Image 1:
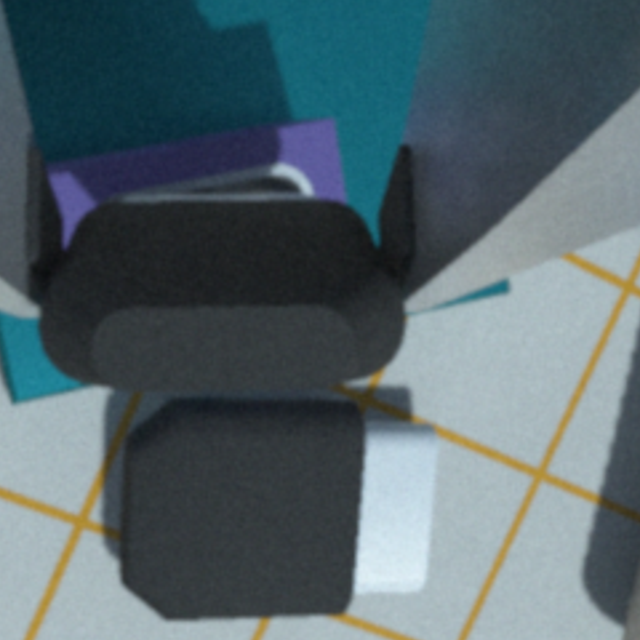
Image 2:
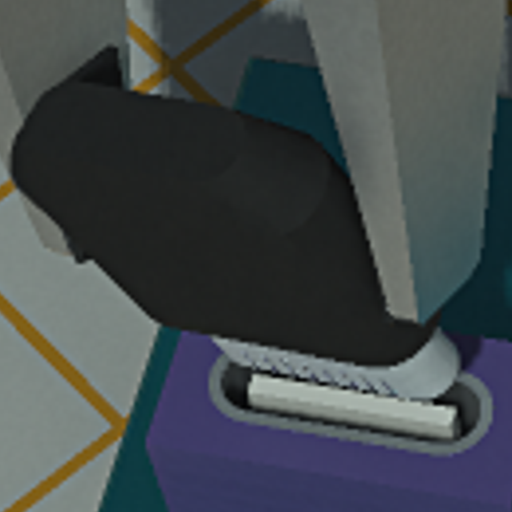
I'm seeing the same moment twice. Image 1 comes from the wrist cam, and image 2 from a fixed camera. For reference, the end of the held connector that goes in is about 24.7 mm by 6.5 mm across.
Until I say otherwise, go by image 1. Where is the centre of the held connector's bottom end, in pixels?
(221, 223)

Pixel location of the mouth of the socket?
(203, 218)

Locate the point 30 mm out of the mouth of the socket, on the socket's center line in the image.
(273, 239)

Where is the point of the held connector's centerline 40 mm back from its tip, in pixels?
(223, 337)

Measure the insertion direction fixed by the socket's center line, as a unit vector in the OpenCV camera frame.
[-0.27, -0.20, 0.94]

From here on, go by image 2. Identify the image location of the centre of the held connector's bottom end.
(341, 352)

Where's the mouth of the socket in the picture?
(350, 396)

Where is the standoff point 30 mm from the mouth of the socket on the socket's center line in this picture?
(308, 225)

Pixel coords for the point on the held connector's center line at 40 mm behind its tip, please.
(150, 147)

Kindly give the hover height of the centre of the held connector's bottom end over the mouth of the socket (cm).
0.82 cm

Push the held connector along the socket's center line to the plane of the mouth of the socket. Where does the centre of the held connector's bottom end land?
(352, 396)

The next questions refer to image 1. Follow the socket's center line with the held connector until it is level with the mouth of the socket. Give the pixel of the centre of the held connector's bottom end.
(204, 218)

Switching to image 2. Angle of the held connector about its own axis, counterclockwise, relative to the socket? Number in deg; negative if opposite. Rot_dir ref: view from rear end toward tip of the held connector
-8

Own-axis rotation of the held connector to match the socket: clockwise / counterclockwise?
counterclockwise
